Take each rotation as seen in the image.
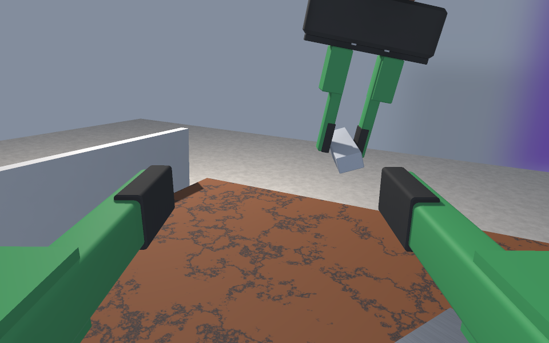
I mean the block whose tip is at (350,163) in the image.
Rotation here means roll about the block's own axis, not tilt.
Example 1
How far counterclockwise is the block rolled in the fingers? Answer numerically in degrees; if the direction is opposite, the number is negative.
27

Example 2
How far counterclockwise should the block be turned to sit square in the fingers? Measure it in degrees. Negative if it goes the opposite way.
-27
